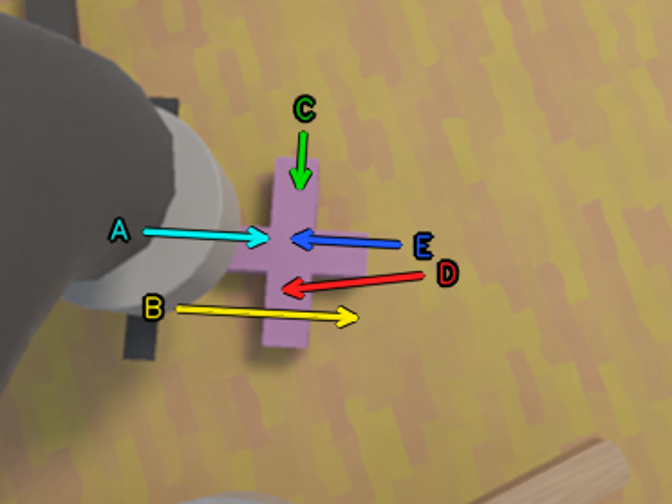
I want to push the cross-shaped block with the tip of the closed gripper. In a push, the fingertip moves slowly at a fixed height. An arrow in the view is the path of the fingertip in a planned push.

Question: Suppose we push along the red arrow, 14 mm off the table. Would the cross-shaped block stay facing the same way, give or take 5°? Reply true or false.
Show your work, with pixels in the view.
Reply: The push goes from [421, 275] to [285, 289].
In the view, it goes mostly left.
The center of mass is at [292, 253].
The push's line passes below the center of mass.
Pushing left, below the center of mass, turns it clockwise.
Answer: false
